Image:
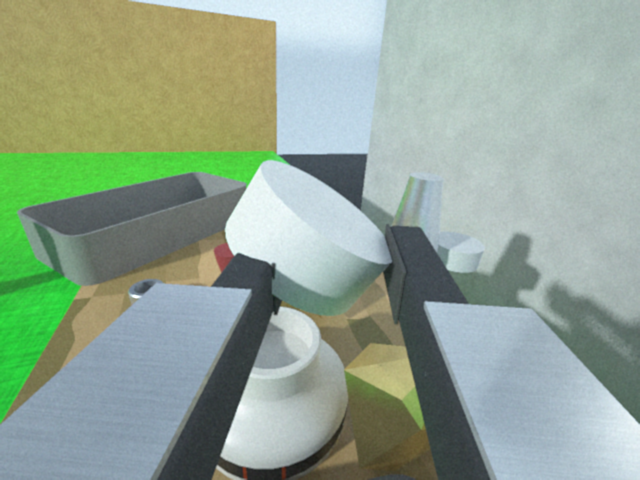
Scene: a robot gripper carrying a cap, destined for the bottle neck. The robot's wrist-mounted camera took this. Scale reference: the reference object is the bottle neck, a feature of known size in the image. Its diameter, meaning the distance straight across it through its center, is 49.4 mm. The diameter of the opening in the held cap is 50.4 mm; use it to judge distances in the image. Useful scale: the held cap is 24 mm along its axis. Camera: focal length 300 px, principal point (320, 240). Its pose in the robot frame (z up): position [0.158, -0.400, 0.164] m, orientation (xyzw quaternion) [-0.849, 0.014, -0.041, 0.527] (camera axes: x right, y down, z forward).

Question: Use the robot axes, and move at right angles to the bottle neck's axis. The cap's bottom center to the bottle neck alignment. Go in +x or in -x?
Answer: -x
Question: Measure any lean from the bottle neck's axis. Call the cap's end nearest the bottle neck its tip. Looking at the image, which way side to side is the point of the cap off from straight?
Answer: Left
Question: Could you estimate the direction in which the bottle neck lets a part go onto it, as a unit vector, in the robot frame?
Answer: [0.00, 0.00, -1.00]
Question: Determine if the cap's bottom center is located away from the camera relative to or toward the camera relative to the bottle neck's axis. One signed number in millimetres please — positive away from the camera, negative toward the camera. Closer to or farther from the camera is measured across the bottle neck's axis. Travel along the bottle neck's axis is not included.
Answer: -20.6
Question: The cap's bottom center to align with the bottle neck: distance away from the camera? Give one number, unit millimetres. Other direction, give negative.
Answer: 20.6
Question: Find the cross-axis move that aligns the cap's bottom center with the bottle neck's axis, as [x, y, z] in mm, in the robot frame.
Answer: [-10.0, 20.1, 0.0]
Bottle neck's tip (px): (273, 336)
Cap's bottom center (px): (294, 258)
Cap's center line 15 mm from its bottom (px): (317, 227)
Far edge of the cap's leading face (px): (293, 226)
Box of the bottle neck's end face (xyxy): [225, 306, 318, 375]
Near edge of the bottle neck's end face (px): (271, 375)
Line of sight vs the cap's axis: 63.3 degrees
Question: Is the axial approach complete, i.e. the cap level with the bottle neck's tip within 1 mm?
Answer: No
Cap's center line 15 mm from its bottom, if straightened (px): (295, 220)
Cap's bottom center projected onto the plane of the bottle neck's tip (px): (292, 368)
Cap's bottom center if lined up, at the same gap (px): (271, 234)
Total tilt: 31.1 degrees
